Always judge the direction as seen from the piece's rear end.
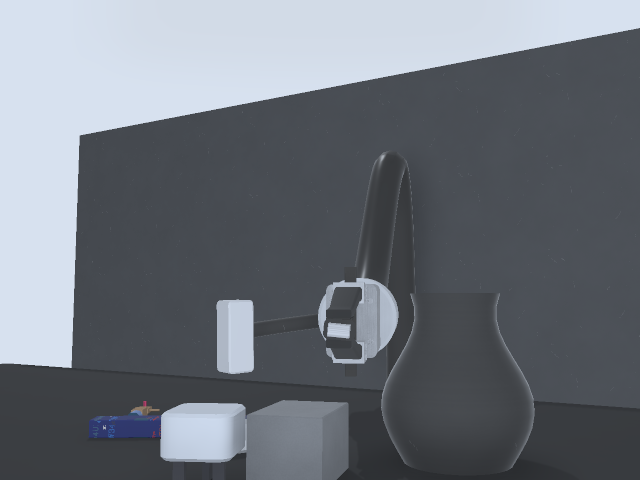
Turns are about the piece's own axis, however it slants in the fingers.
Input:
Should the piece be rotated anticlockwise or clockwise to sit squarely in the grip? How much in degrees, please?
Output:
Clockwise, 6 degrees

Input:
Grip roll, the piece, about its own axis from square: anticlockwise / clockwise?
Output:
Anticlockwise
